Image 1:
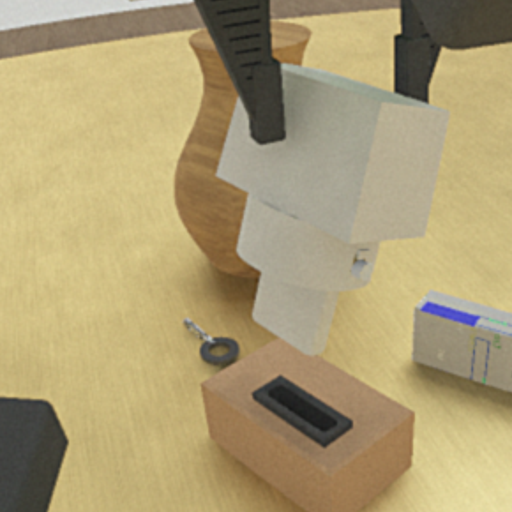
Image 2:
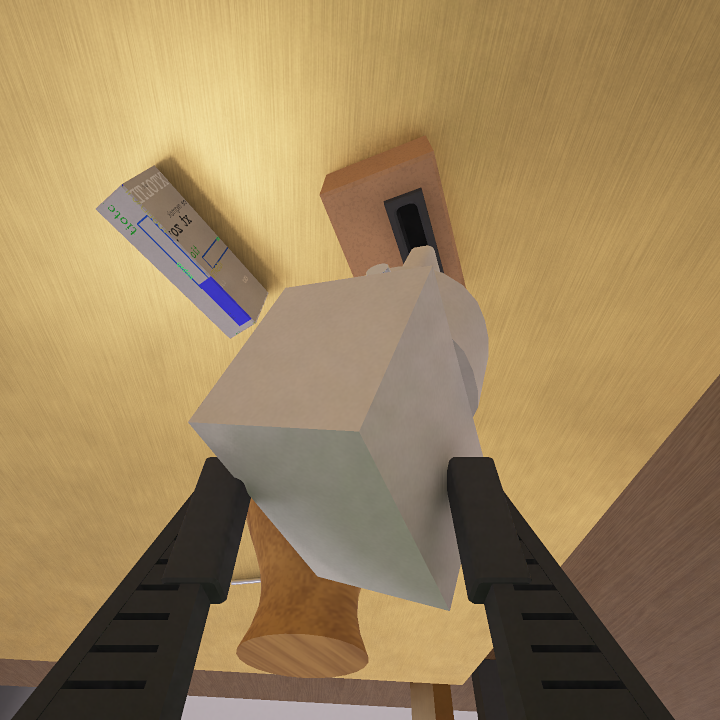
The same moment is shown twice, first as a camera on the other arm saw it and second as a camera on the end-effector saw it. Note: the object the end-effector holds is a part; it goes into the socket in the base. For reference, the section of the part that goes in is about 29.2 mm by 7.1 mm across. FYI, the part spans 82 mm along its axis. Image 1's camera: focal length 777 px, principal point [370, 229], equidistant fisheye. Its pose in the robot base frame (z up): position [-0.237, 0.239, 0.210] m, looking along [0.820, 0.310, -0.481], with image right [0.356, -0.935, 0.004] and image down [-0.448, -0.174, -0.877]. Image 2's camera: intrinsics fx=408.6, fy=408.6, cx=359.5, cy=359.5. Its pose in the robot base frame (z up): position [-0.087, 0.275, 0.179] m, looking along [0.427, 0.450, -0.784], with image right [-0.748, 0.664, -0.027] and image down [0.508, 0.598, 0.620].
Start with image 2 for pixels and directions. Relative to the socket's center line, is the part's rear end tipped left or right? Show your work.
Leading end at [433, 286]
50 mm back along its center line: [385, 399]
If it were straight, that would be at [458, 395]
The difference has a component of 73.3 px left
At about 4.44 px/mm, that's 73.3 / 4.44 = 16.5 mm
Its rear end leans asin(16.5 / 50) = 19° that way, so its leading end points right
=> left

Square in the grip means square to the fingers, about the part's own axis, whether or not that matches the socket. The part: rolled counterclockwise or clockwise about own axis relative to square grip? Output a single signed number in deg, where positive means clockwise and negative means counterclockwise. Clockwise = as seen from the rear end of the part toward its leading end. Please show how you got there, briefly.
Across its leading end, its midline runs from [422, 288] to [443, 285]
Square in the fingers, that would run from [422, 284] to [443, 288]
So it's rolled about 21° counterclockwise
=> -21

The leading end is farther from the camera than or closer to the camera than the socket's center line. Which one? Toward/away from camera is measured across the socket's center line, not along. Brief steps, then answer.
Image 2: leading end at [433, 286], socket at [416, 244]
Image 1: leading end at [286, 335], socket at [301, 405]
Let g be the gap along the axis, d the offset away from image 2's camera, and s the offset to the right in image 2
s ≈ 2.3 mm
In image 2 it looks 13.9 mm out along the axis: 0.39 g + 0.92 d - 0.02 s = 13.9
In image 1 it looks 22.7 mm out along the axis: 0.75 g + 0.52 d - 0.41 s = 22.7
Solving: g = 29.8 mm, d = 2.5 mm
=> farther

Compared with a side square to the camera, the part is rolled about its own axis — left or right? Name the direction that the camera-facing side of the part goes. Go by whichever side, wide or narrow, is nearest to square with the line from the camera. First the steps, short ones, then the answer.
Across its leading end, its midline runs from [422, 288] to [443, 285]
Square to the camera, that would run from [423, 282] to [443, 290]
So it's rolled about 33° left
=> left

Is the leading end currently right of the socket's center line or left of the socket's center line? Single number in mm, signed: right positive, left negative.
2.3
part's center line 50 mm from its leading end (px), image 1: [322, 186]
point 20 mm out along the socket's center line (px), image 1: [298, 360]
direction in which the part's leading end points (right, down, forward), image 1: [-0.25, 0.93, 0.26]
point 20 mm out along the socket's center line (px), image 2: [421, 268]
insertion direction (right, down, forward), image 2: [0.03, -0.62, 0.78]
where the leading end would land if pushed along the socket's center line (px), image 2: [423, 248]
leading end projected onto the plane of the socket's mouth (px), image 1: [291, 405]
